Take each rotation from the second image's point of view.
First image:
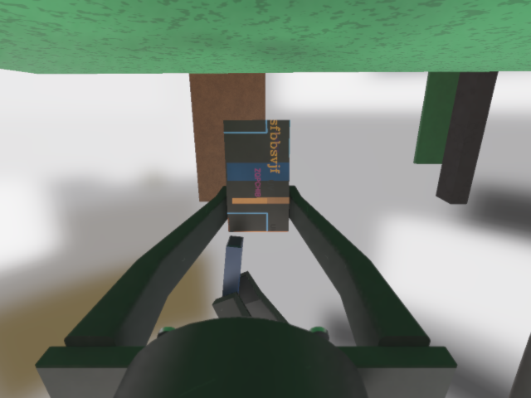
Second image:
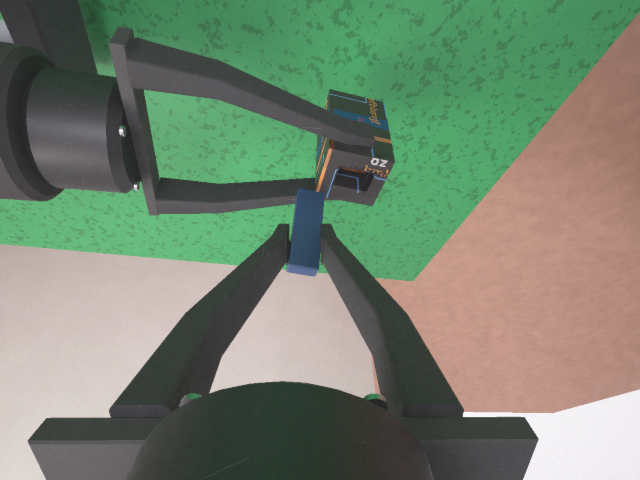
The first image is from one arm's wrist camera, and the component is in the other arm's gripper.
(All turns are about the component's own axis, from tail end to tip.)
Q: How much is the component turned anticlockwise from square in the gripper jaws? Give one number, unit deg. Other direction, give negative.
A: -13
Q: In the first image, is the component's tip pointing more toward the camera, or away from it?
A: Toward
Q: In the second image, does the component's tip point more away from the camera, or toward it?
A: Away
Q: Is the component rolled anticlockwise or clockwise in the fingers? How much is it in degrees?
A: Clockwise, 13 degrees
